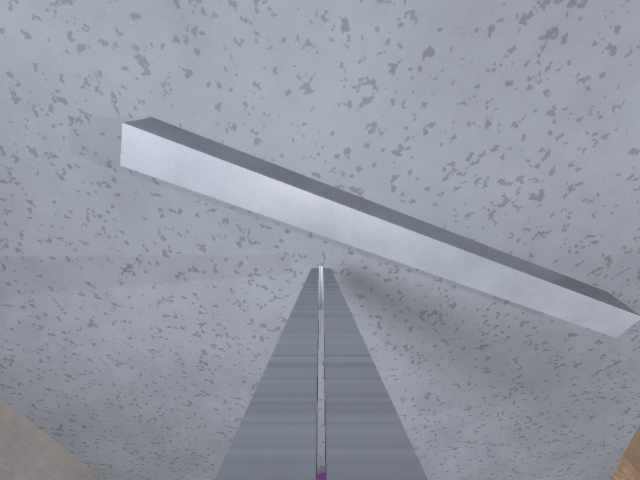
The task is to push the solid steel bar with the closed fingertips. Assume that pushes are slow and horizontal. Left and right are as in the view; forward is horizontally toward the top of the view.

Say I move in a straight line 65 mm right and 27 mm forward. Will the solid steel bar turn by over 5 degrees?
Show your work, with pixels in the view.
The push goes from (321, 276) to (456, 230).
In the view, it goes mostly right.
The center of mass is at (412, 241).
The push's line passes through the center of mass.
Pushing right, through the center of mass, slides it with almost no turn.
Answer: No.

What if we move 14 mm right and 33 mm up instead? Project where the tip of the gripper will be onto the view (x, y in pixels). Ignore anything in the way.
(354, 322)

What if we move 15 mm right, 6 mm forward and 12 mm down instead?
(348, 254)
